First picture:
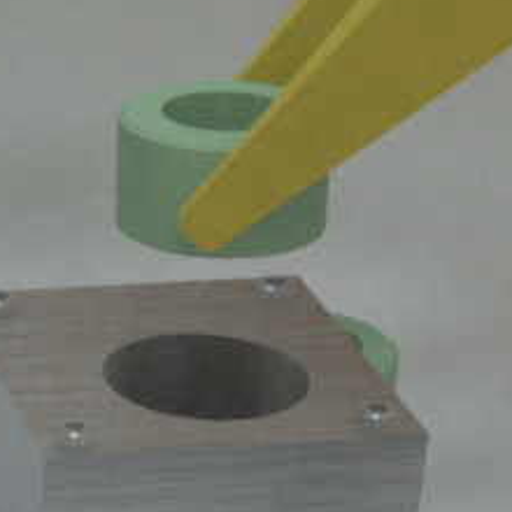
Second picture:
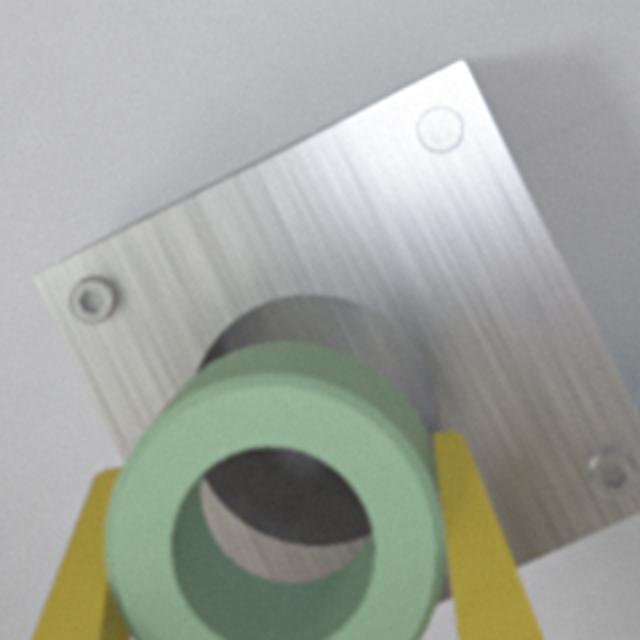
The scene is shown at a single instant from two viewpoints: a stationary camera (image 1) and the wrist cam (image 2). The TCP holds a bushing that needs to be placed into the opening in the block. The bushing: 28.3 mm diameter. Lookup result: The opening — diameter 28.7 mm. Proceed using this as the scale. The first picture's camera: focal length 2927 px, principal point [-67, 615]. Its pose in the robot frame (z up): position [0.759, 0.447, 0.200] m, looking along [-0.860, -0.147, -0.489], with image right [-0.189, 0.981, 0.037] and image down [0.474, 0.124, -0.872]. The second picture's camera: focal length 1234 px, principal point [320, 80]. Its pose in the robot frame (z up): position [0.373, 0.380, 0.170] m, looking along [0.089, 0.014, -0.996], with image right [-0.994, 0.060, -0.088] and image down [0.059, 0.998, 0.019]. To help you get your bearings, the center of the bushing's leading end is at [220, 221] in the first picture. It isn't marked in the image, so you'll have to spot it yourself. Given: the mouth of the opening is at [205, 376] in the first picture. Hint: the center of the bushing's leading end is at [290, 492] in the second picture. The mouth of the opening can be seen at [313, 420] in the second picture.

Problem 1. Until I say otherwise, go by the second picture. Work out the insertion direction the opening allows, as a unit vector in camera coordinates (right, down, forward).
[0.09, -0.02, 1.00]
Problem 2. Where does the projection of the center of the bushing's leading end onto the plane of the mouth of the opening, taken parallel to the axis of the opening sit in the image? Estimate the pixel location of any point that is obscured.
[312, 420]
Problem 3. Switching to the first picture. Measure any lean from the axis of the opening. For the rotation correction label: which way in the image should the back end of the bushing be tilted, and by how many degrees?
Right, 2°
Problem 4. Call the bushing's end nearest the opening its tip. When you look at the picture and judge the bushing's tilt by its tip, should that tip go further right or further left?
The tip should go further left.
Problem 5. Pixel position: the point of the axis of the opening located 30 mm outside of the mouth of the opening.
[224, 170]
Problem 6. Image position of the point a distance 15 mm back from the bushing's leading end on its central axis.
[224, 113]
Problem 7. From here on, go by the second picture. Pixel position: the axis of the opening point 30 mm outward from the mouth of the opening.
[281, 520]
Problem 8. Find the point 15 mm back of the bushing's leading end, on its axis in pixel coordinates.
[272, 548]
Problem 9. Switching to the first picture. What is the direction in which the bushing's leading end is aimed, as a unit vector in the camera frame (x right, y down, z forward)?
[0.00, 0.89, 0.46]
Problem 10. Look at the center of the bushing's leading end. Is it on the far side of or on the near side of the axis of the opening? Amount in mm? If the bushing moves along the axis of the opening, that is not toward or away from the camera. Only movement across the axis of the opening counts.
0 mm
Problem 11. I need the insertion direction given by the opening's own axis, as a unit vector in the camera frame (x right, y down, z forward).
[-0.04, 0.87, 0.49]
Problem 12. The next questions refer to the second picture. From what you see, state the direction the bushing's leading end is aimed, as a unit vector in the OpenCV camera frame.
[0.07, 0.03, 1.00]
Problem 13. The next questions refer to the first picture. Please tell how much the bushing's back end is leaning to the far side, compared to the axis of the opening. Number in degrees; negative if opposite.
1
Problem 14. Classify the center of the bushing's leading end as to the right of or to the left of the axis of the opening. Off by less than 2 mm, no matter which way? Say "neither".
neither
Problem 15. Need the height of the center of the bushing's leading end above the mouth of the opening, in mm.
23 mm
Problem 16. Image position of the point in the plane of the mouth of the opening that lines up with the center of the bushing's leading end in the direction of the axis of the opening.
[205, 376]
